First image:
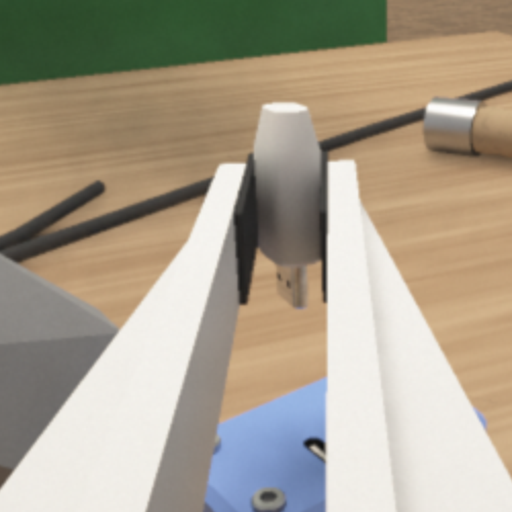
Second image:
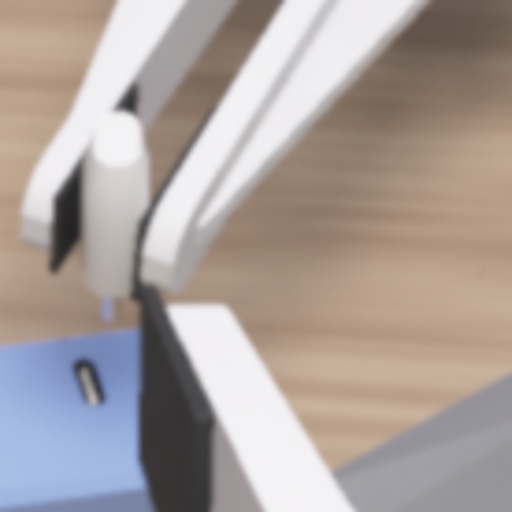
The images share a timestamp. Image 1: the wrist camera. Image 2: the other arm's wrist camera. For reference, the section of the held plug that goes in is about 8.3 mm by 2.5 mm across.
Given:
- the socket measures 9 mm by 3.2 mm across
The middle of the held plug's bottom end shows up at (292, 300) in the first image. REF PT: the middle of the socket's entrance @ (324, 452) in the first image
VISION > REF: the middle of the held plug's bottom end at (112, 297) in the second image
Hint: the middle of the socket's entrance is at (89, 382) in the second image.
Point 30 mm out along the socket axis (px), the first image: (318, 269)
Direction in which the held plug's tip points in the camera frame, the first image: [0.03, 0.98, 0.19]
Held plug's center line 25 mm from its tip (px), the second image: (116, 162)
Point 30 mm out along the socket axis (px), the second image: (102, 219)
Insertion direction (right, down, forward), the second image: [0.02, 0.72, 0.69]
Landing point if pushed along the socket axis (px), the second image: (101, 418)
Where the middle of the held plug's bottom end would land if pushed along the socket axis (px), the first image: (298, 432)
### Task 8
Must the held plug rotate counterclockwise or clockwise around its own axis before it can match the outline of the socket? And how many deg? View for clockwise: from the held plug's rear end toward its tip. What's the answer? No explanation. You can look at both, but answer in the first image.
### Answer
Counterclockwise, 13 degrees
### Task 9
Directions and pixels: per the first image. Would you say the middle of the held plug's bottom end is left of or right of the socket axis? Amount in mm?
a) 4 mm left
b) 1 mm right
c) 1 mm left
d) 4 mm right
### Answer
a
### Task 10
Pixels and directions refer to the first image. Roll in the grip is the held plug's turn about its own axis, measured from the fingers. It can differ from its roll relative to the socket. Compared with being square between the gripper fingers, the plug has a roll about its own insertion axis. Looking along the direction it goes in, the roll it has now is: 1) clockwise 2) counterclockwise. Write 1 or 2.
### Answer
2
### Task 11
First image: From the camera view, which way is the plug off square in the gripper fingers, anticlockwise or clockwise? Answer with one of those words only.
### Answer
anticlockwise
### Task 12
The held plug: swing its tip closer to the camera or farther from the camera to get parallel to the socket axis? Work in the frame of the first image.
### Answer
Farther
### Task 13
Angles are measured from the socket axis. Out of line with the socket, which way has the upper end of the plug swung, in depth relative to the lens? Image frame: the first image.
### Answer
Away from the lens
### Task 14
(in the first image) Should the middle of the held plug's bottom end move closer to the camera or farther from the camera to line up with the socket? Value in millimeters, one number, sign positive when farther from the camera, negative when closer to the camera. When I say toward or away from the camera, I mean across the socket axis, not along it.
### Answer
-5
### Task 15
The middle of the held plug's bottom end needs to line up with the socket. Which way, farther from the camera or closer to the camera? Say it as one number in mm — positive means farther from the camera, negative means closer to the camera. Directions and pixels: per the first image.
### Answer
-5
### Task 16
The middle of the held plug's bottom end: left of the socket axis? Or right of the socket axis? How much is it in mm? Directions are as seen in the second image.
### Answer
Right, 2 mm
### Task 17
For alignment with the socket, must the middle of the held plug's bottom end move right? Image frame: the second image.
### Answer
No
